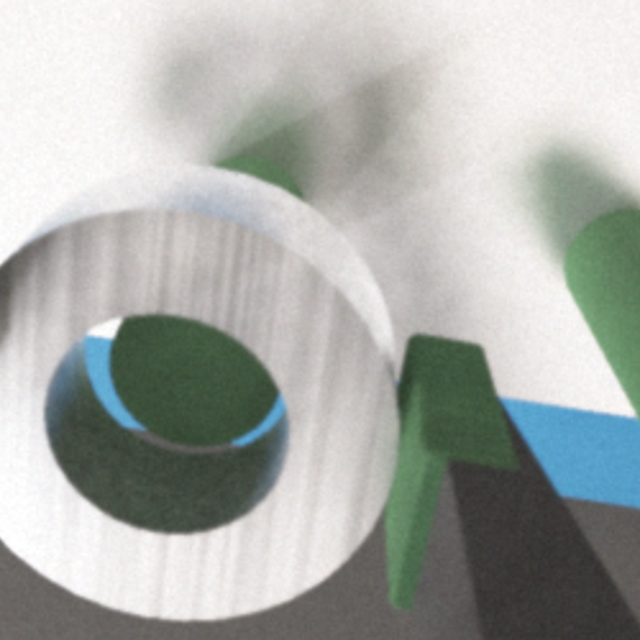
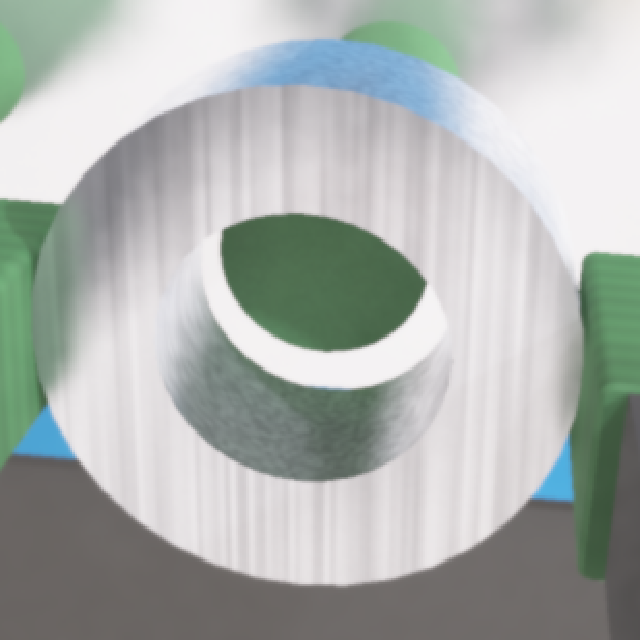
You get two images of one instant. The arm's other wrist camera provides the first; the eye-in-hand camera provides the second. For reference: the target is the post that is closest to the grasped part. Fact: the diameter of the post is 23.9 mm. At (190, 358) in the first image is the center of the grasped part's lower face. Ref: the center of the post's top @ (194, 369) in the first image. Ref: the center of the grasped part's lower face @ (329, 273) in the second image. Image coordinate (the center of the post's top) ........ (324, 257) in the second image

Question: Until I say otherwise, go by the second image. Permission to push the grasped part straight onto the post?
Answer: Yes. It's lined up and straight, so guide it straight on.
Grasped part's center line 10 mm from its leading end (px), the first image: (177, 394)
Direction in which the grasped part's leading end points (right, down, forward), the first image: [0.12, -0.30, 0.95]
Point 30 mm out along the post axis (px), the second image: (269, 398)
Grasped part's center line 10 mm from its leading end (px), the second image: (315, 314)
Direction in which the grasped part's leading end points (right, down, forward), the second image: [0.10, -0.30, 0.95]
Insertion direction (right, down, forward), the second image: [0.11, -0.30, 0.95]
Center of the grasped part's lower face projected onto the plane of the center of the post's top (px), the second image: (329, 272)
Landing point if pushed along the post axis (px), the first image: (191, 357)
